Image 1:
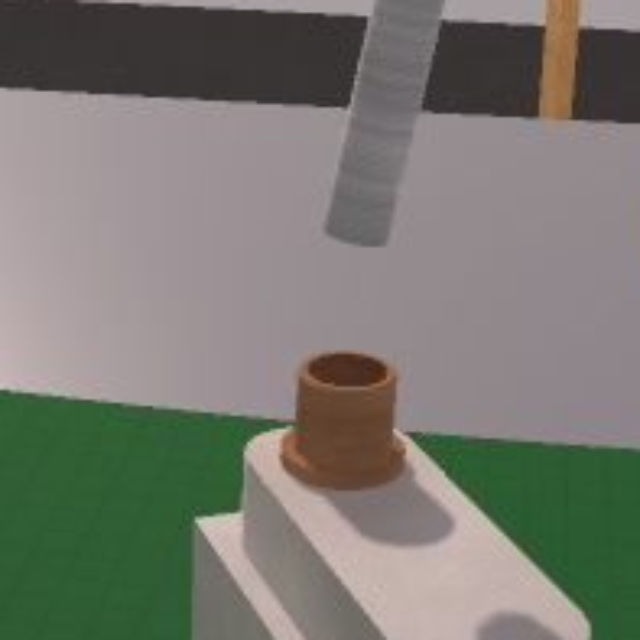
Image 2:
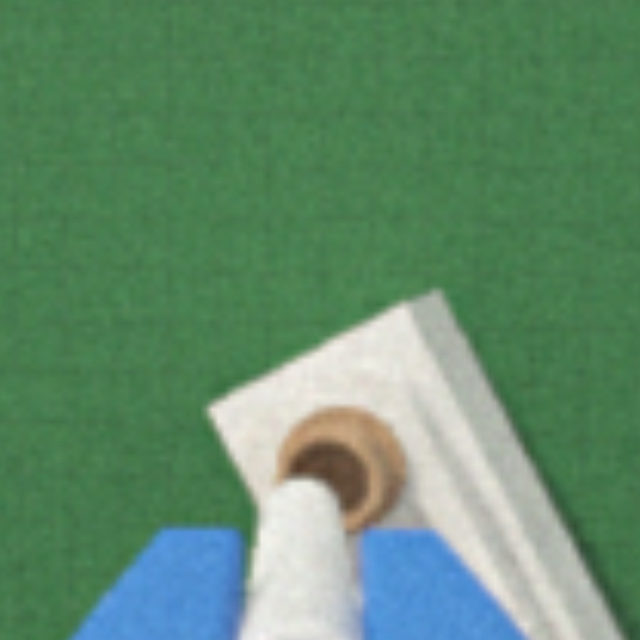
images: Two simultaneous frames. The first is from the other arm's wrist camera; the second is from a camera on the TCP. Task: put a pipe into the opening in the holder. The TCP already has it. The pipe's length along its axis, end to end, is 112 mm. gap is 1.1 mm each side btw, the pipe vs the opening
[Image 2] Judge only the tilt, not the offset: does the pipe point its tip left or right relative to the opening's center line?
Left
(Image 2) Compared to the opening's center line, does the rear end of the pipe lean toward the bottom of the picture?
No
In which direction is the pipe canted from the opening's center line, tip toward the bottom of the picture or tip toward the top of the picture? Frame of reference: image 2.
Down
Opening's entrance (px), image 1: (347, 370)
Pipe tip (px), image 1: (355, 234)
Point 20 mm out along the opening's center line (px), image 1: (355, 244)
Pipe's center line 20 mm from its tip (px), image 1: (386, 102)
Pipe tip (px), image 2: (301, 517)
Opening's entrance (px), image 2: (327, 483)
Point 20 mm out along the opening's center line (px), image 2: (303, 504)
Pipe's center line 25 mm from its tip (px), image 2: (301, 541)
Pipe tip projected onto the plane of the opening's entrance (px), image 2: (327, 492)
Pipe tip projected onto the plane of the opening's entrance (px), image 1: (347, 374)
